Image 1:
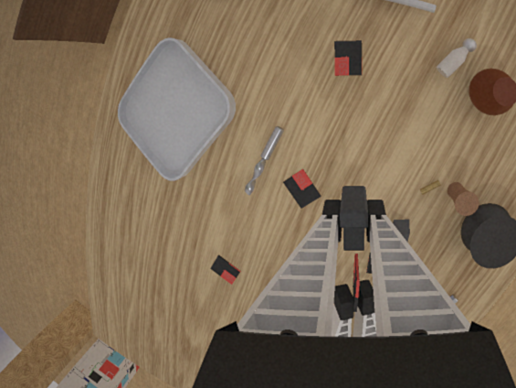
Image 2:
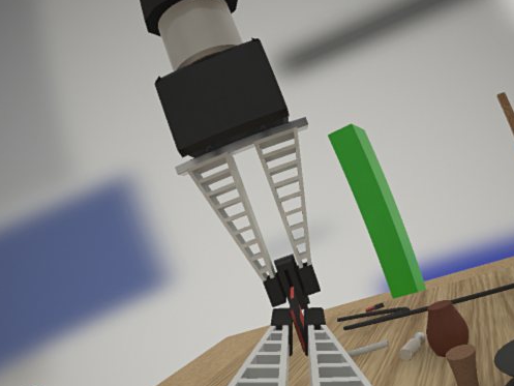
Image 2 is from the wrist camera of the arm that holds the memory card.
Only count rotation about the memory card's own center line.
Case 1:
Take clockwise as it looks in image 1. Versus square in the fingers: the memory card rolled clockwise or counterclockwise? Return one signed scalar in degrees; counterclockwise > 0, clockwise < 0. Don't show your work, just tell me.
-16
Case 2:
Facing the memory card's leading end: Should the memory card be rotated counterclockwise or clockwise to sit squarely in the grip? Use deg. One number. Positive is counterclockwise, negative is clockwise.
+16
